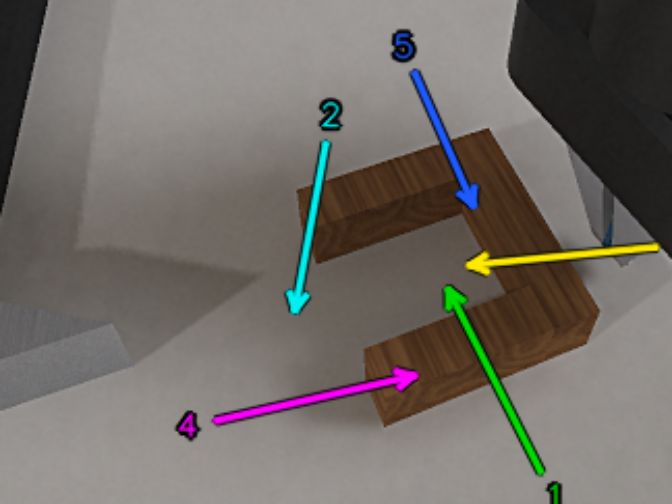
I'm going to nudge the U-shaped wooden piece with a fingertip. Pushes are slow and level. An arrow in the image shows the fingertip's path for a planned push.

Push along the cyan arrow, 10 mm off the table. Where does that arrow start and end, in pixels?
From [325, 143] to [295, 310]

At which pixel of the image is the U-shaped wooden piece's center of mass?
[458, 259]

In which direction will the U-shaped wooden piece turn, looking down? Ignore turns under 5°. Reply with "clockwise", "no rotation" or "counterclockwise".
counterclockwise
